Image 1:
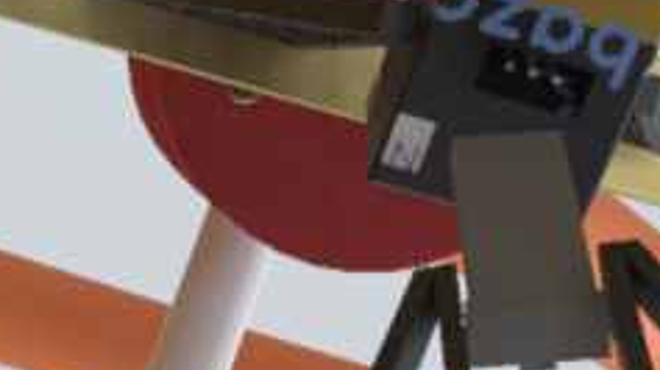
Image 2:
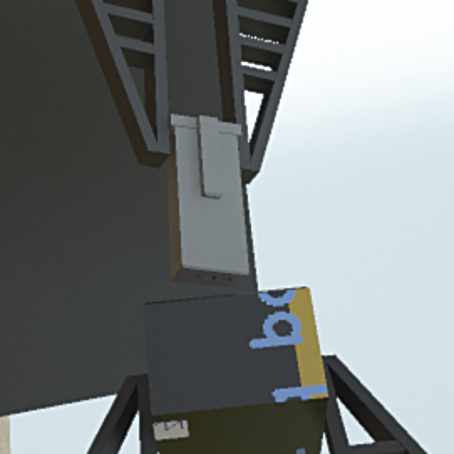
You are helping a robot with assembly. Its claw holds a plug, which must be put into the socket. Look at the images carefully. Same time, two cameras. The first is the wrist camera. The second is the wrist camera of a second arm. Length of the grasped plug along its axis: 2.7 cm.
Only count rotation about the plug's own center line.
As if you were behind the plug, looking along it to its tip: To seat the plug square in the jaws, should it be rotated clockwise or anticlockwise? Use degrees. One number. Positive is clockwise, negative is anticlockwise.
-4
